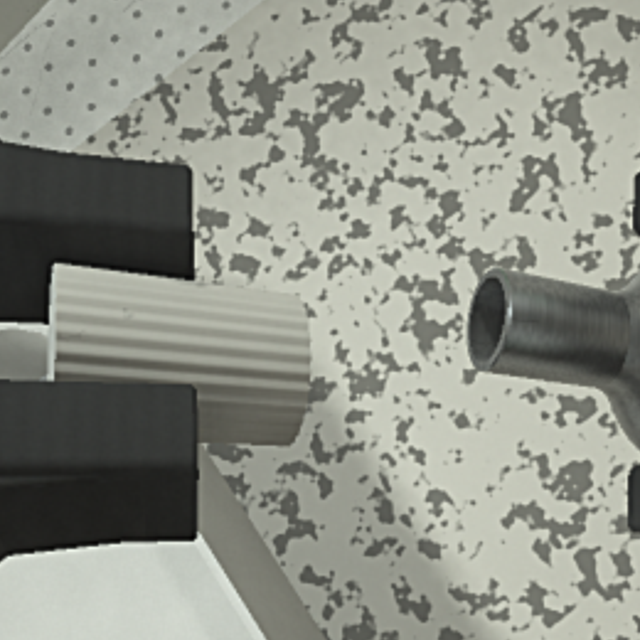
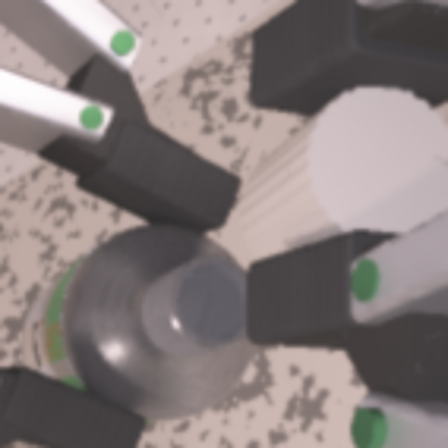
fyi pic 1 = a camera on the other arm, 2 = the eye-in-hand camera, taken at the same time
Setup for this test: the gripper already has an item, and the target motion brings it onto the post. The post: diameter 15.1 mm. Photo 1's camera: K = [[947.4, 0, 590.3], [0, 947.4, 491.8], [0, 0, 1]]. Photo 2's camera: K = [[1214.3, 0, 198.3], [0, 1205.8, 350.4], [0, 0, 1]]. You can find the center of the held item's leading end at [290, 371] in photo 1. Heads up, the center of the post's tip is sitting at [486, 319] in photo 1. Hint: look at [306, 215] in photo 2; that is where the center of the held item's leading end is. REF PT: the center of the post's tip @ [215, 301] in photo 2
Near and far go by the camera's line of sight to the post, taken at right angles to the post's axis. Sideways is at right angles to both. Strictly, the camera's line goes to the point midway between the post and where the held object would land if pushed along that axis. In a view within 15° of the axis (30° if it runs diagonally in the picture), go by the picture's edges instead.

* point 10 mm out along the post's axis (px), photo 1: [420, 308]
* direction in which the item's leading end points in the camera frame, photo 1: [0.85, 0.02, 0.53]
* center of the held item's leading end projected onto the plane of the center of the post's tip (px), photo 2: [248, 244]
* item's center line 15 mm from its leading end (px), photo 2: [347, 190]
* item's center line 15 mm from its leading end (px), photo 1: [164, 360]

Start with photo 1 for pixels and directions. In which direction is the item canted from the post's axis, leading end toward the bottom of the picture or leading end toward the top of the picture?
up

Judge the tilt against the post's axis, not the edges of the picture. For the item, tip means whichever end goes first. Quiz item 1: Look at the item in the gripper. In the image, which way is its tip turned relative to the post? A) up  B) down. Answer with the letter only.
A
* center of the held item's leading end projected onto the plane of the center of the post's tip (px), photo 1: [479, 395]
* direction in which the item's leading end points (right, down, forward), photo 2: [-0.26, 0.11, 0.96]

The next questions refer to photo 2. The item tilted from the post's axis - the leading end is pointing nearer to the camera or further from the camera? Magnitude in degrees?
1 degree nearer

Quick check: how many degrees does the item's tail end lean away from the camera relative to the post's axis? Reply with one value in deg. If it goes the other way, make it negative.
1
